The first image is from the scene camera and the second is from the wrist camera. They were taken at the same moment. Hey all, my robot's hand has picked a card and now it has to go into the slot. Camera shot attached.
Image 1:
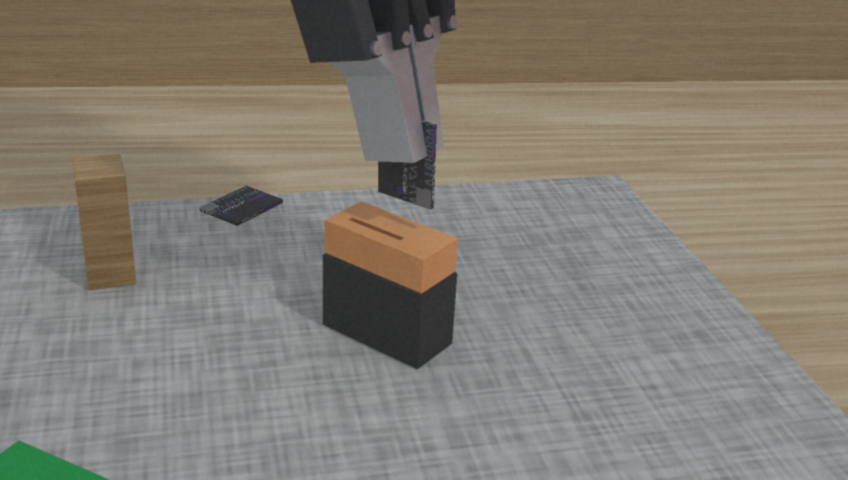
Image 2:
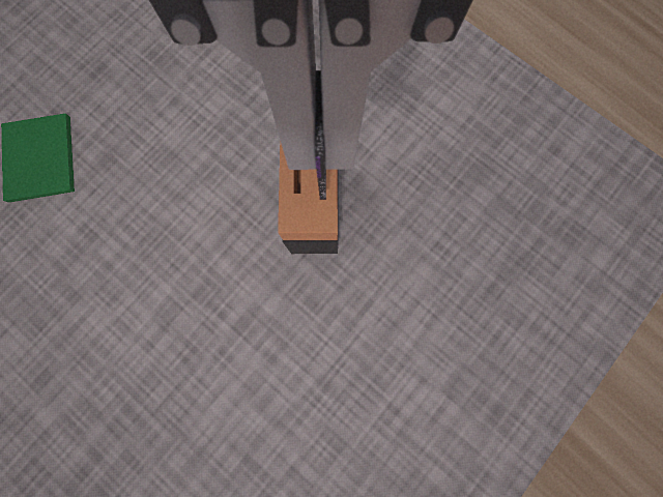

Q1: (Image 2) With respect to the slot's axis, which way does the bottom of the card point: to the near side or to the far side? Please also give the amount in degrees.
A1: 1° to the near side

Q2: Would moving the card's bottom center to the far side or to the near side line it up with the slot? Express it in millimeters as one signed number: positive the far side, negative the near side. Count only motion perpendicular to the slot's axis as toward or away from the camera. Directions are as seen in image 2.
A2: 7.3
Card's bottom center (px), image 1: (405, 200)
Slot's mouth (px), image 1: (375, 228)
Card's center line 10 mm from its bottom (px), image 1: (406, 174)
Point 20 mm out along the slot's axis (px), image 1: (376, 178)
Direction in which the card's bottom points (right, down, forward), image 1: [-0.03, 0.89, 0.46]
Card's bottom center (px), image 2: (323, 166)
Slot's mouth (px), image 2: (297, 161)
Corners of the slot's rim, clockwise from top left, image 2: (294, 130), (301, 130), (300, 193), (293, 193)
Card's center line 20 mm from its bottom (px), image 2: (321, 136)
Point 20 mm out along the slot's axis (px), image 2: (291, 135)
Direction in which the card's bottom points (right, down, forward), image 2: [0.01, 0.19, 0.98]
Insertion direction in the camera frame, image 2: [0.01, 0.17, 0.99]
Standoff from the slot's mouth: 9.9 mm
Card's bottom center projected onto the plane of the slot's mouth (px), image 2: (323, 176)
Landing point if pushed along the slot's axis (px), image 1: (404, 224)
